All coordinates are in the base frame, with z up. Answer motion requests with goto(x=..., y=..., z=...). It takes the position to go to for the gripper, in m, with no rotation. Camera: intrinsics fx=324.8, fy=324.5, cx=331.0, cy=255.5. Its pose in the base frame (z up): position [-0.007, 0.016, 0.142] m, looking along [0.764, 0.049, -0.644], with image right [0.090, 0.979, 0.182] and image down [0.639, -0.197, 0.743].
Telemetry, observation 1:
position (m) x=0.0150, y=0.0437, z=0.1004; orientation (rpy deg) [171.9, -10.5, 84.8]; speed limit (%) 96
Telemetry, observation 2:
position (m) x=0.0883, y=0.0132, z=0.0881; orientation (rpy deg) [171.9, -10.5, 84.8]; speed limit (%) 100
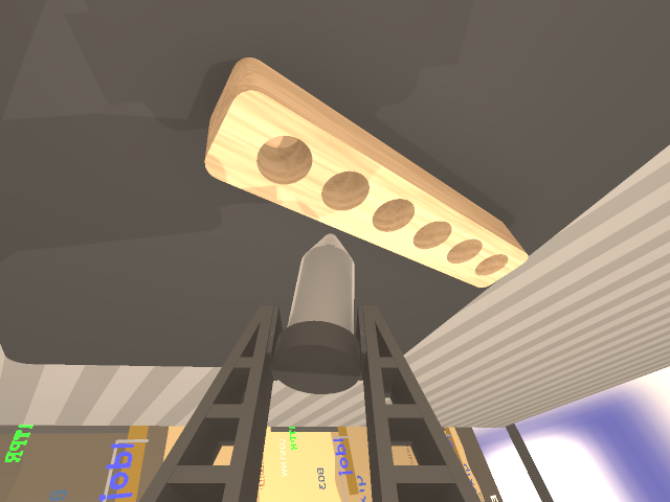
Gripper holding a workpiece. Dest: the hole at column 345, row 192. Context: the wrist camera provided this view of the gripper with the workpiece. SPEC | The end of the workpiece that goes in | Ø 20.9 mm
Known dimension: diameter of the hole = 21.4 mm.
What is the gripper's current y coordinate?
0.0132 m
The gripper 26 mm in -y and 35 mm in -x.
goto(x=0.0533, y=-0.0128, z=0.0881)
